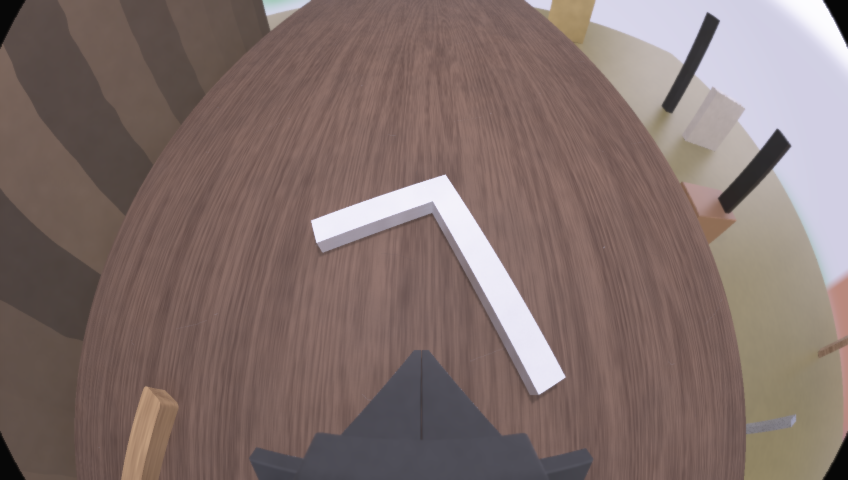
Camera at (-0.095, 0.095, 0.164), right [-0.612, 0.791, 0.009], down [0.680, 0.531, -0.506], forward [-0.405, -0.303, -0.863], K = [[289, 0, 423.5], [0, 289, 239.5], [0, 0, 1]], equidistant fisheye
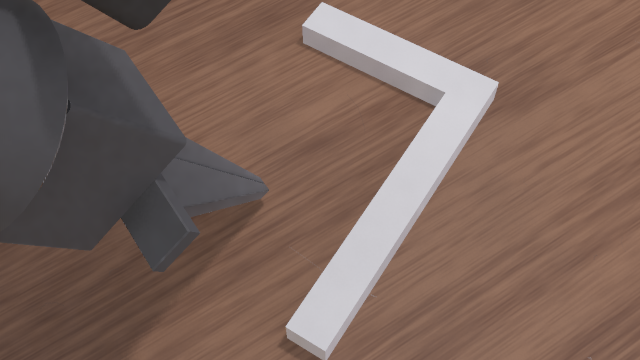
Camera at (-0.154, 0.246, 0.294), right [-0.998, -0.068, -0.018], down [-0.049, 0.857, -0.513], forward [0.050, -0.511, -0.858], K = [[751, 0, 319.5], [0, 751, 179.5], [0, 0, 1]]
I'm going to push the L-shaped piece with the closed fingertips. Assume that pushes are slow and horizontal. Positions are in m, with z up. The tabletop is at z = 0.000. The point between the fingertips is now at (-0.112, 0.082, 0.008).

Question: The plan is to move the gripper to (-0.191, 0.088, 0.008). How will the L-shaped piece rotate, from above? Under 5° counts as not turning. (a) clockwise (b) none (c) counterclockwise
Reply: c
